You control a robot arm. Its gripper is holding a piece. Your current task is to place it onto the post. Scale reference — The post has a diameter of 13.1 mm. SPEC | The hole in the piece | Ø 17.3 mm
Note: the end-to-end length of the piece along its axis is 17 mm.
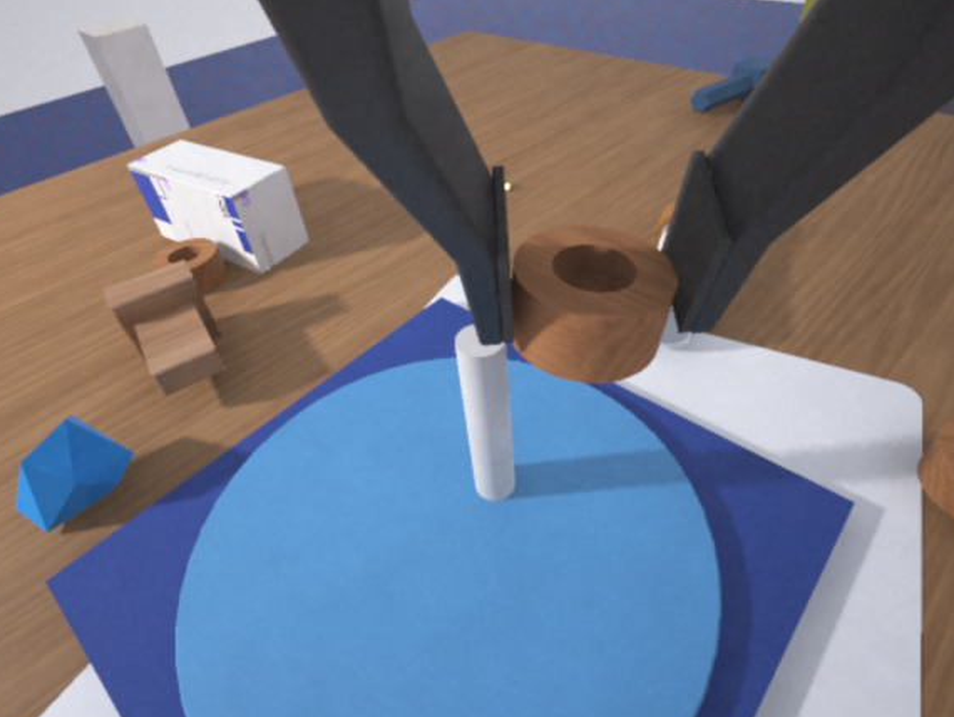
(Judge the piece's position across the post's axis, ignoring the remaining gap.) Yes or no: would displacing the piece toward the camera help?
No

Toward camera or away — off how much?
12.4 mm toward the camera.

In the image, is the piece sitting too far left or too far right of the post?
Right

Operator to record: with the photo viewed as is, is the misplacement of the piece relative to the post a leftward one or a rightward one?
Rightward

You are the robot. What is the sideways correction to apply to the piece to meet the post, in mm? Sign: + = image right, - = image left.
-24.4 mm

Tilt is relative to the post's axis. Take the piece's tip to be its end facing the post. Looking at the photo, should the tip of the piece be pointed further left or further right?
It should be pointed further right.

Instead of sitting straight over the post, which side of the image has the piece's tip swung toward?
Left
